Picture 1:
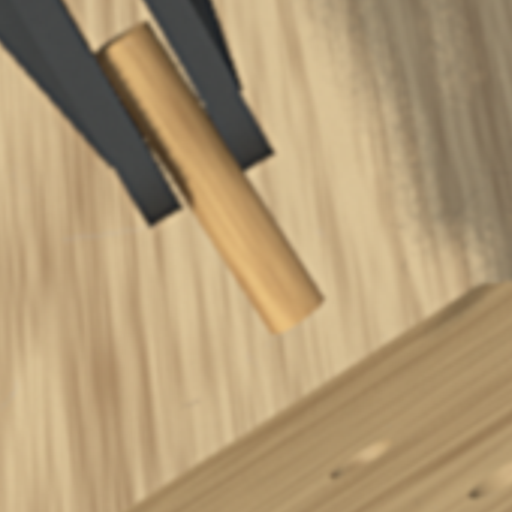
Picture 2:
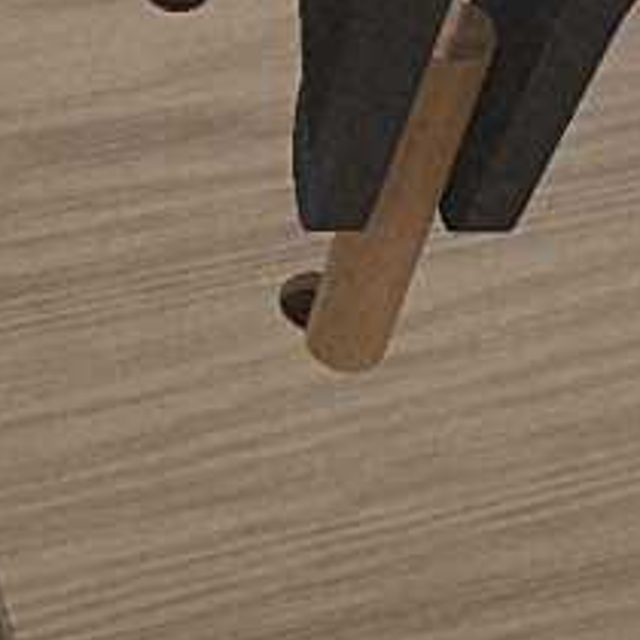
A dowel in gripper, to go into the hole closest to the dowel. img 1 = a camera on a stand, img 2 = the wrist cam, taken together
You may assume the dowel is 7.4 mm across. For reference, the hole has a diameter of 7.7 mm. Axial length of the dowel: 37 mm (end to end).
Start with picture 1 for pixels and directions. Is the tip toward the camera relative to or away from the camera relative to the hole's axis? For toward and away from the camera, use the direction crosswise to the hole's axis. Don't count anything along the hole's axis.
away
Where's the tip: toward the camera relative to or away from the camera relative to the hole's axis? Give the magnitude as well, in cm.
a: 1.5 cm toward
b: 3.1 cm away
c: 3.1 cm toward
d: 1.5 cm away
d
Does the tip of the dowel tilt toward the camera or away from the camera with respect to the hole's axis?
away
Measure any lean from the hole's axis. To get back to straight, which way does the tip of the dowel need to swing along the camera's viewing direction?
Toward the camera
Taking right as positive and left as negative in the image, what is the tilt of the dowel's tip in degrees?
3°
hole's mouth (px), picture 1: (361, 459)
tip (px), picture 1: (297, 315)
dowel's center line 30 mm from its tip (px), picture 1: (155, 93)
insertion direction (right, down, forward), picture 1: [0.49, 0.87, 0.03]
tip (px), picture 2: (344, 341)
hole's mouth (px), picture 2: (317, 302)
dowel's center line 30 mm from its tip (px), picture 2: (425, 99)
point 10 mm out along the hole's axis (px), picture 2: (333, 242)
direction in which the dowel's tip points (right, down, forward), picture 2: [-0.06, 0.65, 0.76]
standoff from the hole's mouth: 1.5 cm
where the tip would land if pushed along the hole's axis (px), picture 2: (318, 428)
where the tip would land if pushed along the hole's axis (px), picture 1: (362, 430)
